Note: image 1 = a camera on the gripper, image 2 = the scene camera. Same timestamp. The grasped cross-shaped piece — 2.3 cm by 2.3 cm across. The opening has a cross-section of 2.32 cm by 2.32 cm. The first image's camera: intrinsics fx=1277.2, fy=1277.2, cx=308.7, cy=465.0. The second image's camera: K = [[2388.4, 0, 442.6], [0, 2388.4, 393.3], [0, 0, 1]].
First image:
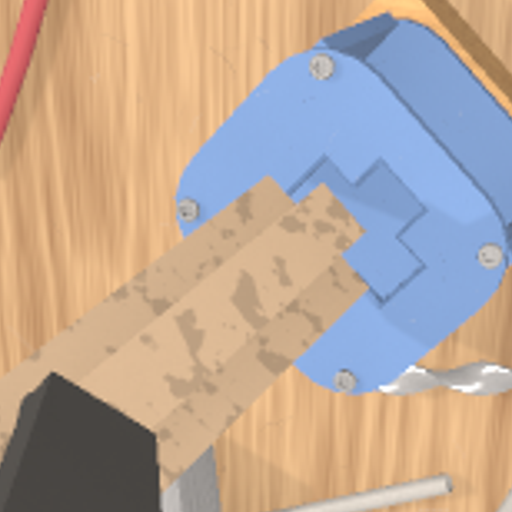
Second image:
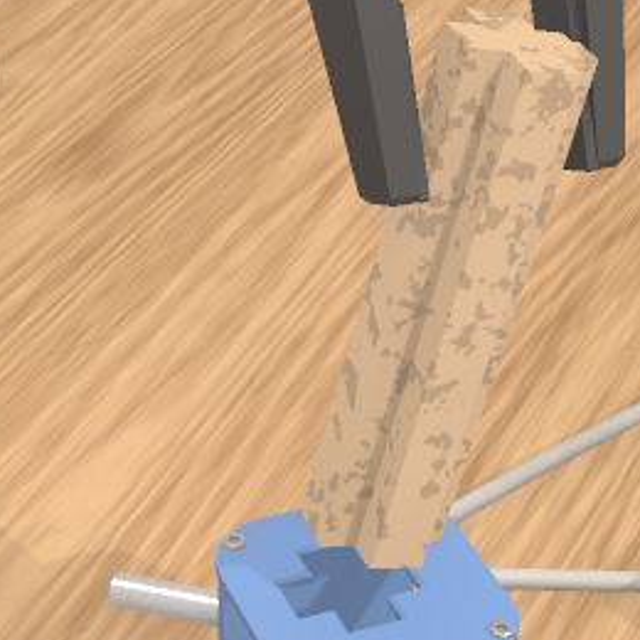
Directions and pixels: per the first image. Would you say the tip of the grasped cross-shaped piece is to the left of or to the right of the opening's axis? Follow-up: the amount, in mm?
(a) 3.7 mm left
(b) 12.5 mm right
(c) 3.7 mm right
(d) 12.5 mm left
a

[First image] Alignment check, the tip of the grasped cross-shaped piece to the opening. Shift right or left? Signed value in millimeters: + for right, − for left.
+3.7

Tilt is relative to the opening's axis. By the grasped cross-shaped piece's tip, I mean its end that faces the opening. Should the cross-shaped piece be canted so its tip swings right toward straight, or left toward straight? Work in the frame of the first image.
Left

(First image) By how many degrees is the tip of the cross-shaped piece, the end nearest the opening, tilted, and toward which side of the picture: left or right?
10° to the right

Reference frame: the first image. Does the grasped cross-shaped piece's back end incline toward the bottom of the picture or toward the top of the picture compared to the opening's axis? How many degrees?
Down, 10°

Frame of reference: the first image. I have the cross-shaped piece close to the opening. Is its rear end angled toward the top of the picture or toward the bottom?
Bottom

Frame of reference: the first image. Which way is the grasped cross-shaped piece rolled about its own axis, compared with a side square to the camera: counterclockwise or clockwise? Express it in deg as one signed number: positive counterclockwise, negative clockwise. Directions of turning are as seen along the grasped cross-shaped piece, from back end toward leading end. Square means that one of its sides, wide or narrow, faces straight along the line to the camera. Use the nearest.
+2
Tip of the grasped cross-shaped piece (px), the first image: (301,248)
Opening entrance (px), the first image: (352,233)
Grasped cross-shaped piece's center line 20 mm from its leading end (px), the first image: (234,306)
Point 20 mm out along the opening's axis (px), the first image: (311,267)
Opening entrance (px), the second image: (350,583)
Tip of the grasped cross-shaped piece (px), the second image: (369,529)
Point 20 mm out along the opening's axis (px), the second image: (353,494)
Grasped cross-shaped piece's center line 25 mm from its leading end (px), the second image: (407,407)
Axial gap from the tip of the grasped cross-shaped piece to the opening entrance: 14.2 mm
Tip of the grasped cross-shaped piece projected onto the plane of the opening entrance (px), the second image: (367,592)
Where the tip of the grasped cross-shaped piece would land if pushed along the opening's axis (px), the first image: (331,224)
